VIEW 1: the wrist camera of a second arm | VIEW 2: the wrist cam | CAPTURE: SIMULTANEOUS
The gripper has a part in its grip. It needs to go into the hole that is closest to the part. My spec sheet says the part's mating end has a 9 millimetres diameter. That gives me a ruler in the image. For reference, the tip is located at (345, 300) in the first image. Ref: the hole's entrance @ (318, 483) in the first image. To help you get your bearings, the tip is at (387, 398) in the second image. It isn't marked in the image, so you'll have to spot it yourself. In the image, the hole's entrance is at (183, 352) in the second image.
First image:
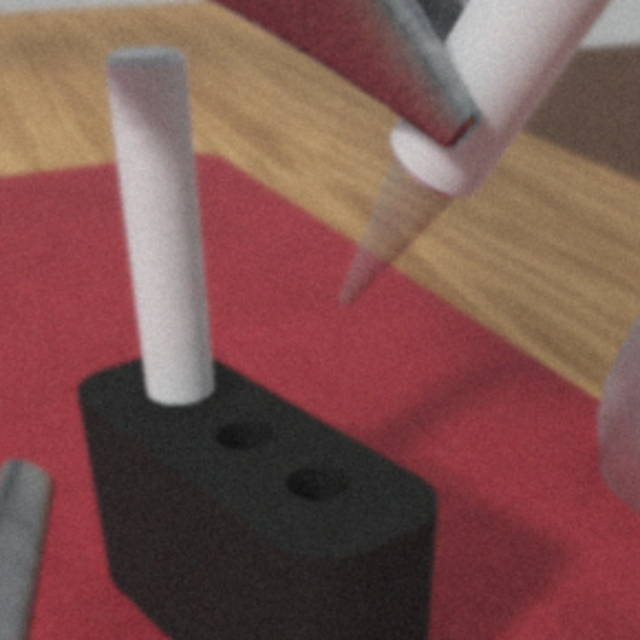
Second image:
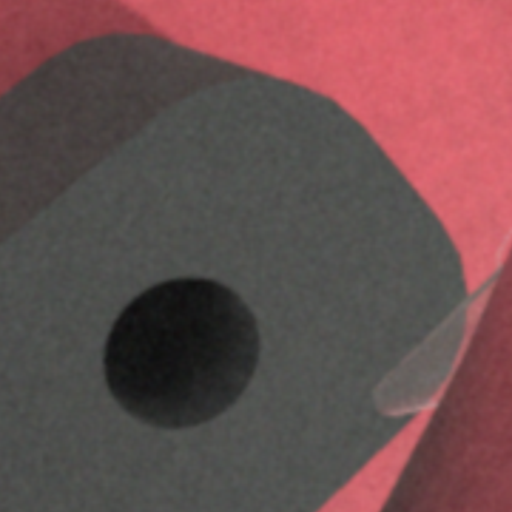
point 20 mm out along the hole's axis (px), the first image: (316, 361)
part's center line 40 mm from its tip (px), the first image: (529, 15)
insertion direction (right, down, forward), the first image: [0.02, 0.80, 0.60]
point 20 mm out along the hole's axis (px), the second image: (267, 431)
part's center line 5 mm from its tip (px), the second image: (440, 370)
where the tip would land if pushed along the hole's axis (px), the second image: (236, 288)
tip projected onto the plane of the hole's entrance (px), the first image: (344, 495)
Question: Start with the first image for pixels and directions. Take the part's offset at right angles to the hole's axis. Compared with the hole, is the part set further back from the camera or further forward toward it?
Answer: Further forward
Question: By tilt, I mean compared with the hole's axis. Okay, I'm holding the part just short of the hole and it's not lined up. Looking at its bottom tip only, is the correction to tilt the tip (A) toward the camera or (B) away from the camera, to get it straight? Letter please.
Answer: A
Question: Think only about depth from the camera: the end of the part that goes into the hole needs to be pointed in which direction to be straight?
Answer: Toward the camera
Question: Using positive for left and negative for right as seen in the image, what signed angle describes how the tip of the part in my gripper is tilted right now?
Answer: 28°
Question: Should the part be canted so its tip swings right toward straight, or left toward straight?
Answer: Right
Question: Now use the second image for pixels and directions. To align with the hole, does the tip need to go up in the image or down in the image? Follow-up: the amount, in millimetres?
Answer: down, 4 mm
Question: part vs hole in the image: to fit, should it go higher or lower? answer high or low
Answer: low
